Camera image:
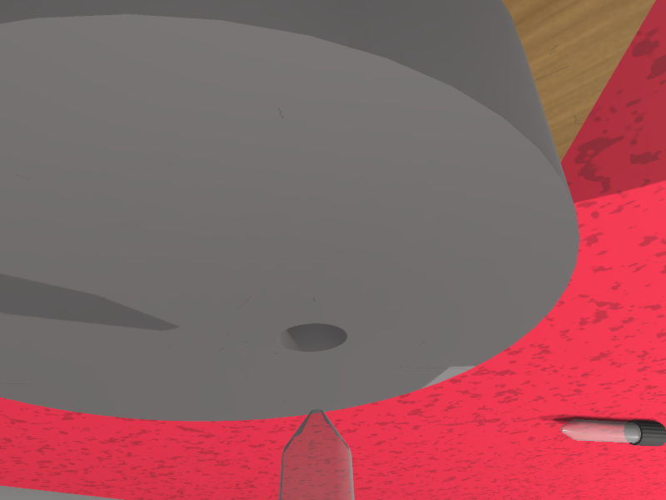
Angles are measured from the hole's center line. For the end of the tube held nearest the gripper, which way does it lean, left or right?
left

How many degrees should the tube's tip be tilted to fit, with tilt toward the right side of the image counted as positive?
-2°

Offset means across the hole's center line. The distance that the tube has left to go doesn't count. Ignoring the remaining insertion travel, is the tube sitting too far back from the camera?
Yes.

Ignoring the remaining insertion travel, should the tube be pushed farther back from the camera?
No.

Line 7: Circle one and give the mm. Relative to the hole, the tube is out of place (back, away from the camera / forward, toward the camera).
Back, away from the camera, 1 mm

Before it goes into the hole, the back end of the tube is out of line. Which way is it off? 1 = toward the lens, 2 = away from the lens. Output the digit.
1

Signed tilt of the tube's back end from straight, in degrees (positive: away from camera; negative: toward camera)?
-32°

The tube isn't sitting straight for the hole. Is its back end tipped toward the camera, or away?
Toward
